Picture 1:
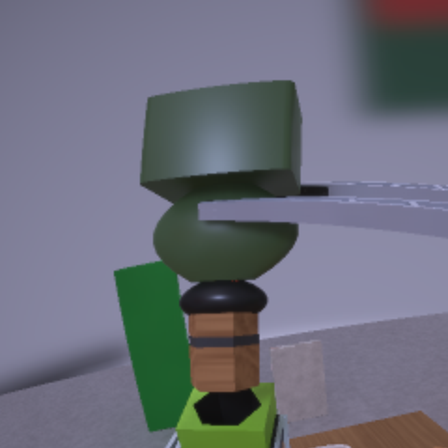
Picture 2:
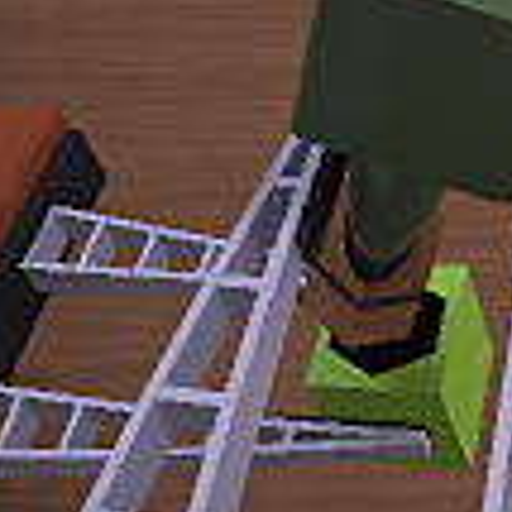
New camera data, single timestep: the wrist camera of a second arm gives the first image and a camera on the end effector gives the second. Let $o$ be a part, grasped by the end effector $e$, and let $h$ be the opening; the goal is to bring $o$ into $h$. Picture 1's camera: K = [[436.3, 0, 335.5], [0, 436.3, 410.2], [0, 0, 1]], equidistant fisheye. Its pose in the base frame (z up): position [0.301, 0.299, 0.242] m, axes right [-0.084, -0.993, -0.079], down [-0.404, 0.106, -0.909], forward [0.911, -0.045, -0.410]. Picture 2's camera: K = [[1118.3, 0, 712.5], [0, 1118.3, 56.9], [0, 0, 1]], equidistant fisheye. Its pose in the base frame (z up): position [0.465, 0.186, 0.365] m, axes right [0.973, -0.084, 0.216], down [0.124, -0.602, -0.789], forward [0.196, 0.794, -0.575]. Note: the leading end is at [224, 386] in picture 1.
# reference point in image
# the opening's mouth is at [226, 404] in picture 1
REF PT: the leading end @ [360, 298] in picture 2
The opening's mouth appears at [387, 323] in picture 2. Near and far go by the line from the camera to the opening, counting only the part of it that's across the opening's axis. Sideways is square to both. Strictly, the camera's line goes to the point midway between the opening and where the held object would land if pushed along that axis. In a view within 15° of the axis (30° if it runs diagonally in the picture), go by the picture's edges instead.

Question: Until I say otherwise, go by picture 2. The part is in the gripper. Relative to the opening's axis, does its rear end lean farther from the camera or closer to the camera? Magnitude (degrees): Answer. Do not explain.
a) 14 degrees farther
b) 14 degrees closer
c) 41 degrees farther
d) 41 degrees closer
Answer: b

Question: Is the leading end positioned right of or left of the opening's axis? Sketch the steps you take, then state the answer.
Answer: Leading end at [360, 298], opening at [387, 323]
Gap along the axis ≈ 10.3 mm
Pushed straight in, it lands at [373, 329]
Its miss has a component of 14.4 px left
Scale that way ≈ 4.79 px/mm
Offset = 14.4 / 4.79 = 3.0 mm
So: left
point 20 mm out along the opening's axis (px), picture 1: [218, 358]
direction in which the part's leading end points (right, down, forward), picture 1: [-0.01, 0.97, 0.23]
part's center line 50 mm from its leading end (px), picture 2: [410, 136]
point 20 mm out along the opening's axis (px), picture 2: [361, 262]
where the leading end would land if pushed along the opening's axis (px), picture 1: [229, 409]

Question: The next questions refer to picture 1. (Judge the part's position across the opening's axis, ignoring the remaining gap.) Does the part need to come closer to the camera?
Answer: No.
